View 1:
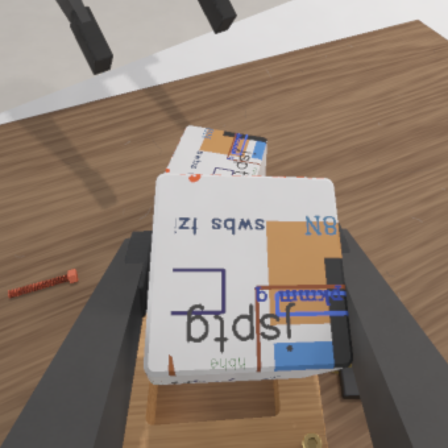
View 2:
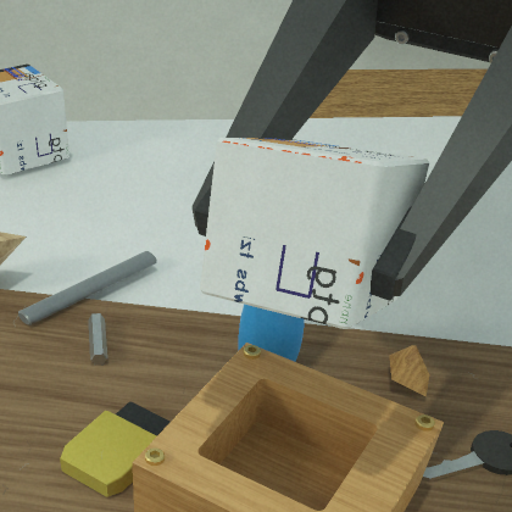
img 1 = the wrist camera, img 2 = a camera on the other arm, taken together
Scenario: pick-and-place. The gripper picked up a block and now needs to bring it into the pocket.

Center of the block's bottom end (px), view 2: [301, 297]

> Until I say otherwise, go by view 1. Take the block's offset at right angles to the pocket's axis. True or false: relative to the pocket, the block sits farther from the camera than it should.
False

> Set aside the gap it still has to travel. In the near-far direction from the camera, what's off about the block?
It's too near the camera.
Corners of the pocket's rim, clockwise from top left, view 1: [157, 300], [271, 295], [280, 416], [144, 425]
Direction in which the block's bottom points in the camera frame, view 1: [-0.19, 0.48, 0.86]
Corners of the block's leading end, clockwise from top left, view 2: [200, 293], [265, 272], [394, 301], [346, 329]
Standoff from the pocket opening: 52 mm
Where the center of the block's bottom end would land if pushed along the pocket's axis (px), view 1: [232, 369]
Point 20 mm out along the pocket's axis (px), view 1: [212, 328]
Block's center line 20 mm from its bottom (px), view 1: [239, 283]
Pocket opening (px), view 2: [289, 439]

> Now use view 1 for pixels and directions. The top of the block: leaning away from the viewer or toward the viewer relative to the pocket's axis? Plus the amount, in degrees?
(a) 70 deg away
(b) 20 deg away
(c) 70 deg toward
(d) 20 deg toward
d

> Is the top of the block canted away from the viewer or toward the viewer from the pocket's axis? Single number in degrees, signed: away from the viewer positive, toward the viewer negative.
-20
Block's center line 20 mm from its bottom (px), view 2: [313, 229]
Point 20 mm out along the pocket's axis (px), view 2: [297, 396]
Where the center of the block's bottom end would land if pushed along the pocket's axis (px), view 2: [280, 421]
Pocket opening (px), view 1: [214, 353]

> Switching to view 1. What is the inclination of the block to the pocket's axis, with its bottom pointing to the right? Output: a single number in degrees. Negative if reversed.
-6

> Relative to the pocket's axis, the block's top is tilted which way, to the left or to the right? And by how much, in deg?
6 deg right

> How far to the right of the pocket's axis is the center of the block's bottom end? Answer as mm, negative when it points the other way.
6

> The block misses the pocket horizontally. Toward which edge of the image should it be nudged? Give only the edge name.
left
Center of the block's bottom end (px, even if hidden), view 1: [231, 297]

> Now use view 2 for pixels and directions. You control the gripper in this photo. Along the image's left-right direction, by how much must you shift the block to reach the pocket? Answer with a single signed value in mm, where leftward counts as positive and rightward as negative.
-4 mm

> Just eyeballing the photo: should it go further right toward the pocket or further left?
It should go further right.

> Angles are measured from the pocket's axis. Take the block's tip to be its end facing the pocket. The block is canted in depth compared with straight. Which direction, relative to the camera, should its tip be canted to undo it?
Away from the camera
